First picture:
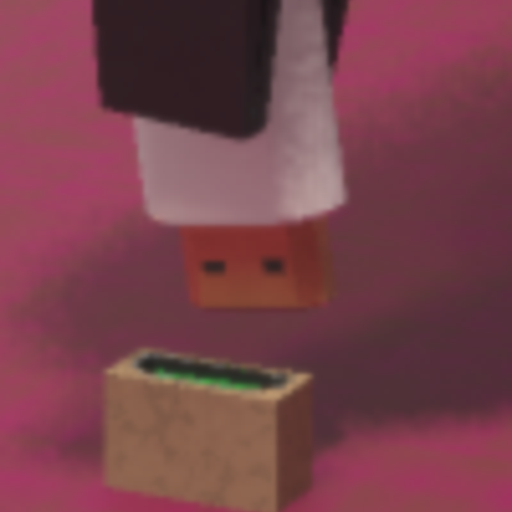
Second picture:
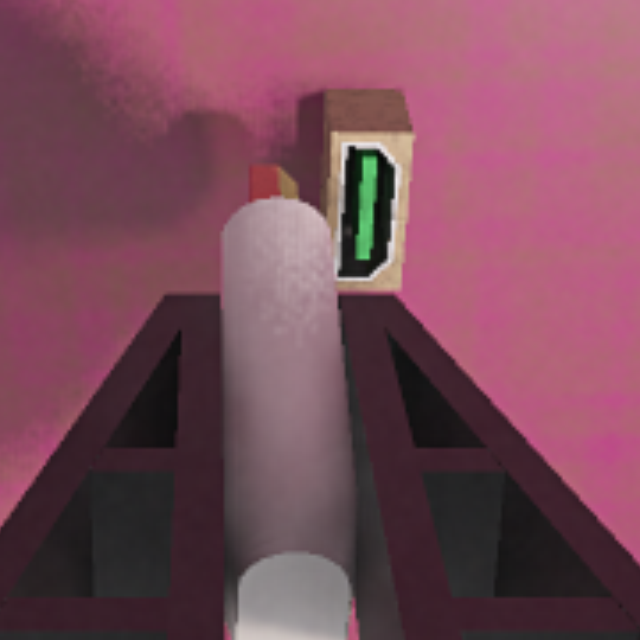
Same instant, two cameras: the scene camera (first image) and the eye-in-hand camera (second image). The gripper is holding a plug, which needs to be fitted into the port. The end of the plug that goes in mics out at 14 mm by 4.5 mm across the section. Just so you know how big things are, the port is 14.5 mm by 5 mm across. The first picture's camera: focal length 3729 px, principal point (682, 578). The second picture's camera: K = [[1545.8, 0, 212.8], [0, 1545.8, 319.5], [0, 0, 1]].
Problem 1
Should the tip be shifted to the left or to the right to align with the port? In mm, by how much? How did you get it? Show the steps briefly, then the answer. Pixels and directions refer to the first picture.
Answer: Tip at (259, 303), port at (208, 374)
Gap along the axis ≈ 4.1 mm
Pushed straight in, it lands at (259, 345)
Its miss has a component of 51.0 px to the right
Scale that way ≈ 10.79 px/mm
Offset = 51.0 / 10.79 = 4.7 mm
So: 4.7 mm left

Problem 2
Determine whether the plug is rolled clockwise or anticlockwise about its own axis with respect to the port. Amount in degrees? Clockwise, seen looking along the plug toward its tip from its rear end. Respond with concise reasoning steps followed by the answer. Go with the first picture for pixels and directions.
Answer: Across its tip, its midline runs from (192, 303) to (327, 303)
Matched to the port, that would run from (193, 303) to (327, 304)
So it's rolled about 1° anticlockwise
So: 1 degree anticlockwise

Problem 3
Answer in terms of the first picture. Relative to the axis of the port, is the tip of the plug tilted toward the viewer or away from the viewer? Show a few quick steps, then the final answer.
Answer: If it were straight, the plug would be seen about 72° from end-on
It's seen about 75° from end-on
Its rear end leans 75 - 72 = 3° away from the viewer, so its tip points toward the viewer
So: toward

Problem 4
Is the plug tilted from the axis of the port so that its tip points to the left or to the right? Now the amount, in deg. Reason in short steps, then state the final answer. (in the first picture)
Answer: Tip at (259, 303)
10 mm back along its center line: (245, 200)
If it were straight, that would be at (260, 201)
The difference has a component of 14.8 px to the left
At about 10.82 px/mm, that's 14.8 / 10.82 = 1.4 mm
Its rear end leans asin(1.4 / 10) = 8° that way, so its tip points to the right
So: 8 degrees right

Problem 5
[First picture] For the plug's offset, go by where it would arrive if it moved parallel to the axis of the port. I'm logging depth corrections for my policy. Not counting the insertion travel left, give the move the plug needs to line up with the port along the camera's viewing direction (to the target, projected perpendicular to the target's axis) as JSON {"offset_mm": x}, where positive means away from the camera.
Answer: {"offset_mm": -8.4}

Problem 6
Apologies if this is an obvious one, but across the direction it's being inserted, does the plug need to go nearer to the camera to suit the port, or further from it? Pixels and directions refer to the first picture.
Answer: nearer
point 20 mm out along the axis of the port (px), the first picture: (208, 164)
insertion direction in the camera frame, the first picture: [-0.05, 0.92, 0.38]
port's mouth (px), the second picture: (367, 213)
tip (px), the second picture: (271, 224)
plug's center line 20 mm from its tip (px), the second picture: (278, 357)
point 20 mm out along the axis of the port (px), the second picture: (384, 315)
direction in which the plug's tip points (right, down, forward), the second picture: [0.00, -0.63, 0.78]
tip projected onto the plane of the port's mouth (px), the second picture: (270, 205)
